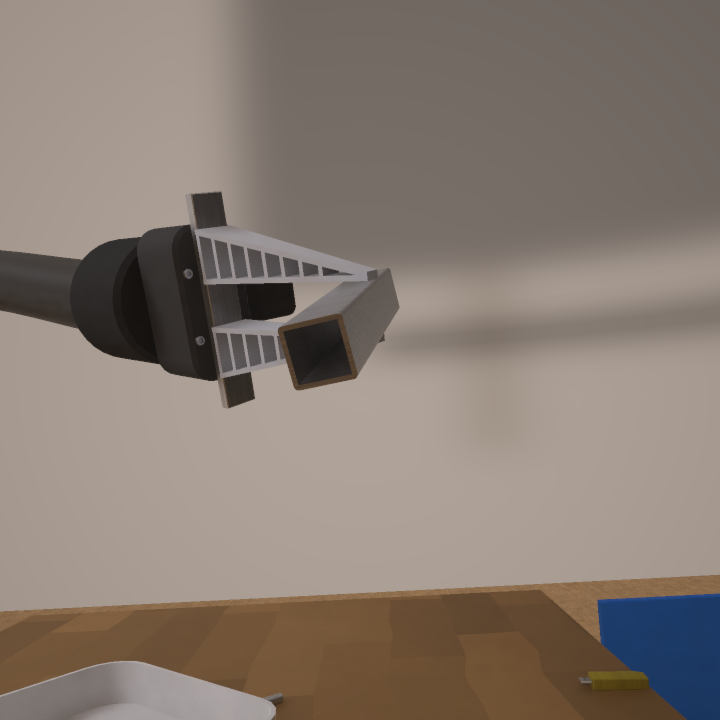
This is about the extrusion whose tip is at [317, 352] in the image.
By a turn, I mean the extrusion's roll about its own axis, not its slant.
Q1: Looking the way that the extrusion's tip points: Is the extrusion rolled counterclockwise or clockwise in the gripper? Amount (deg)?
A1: 8° clockwise

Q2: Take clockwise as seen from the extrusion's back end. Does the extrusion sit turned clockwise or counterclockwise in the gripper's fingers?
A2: clockwise

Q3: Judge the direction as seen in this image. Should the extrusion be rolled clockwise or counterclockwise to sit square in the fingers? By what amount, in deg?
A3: 8° clockwise

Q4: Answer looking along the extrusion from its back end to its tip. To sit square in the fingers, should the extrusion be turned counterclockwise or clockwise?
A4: counterclockwise
